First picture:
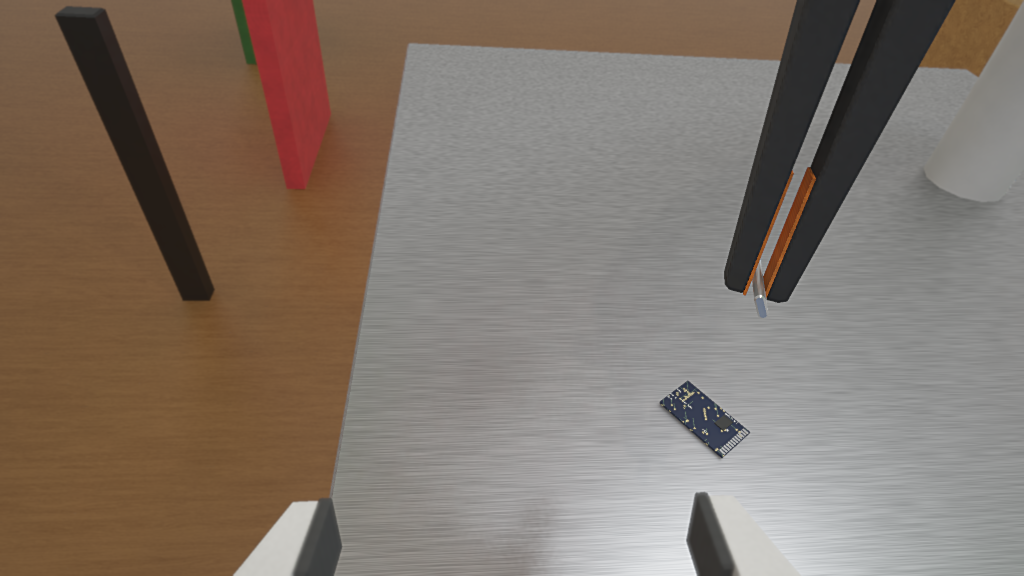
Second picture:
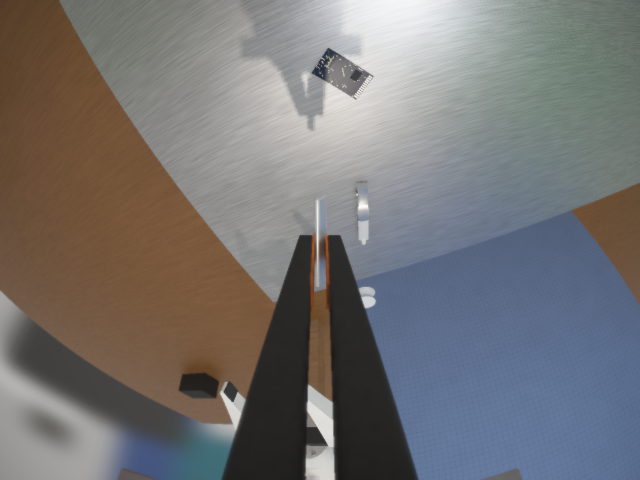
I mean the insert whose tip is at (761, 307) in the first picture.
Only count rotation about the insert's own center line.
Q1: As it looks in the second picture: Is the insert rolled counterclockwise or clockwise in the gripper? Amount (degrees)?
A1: clockwise, 30 degrees
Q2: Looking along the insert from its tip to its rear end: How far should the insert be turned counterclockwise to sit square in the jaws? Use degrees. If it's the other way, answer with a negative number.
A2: -30
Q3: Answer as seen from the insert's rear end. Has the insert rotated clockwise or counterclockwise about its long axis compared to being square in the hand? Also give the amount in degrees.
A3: clockwise, 30 degrees
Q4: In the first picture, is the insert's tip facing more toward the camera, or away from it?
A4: toward
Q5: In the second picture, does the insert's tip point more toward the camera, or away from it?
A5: away
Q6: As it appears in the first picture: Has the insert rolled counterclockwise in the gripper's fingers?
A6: yes
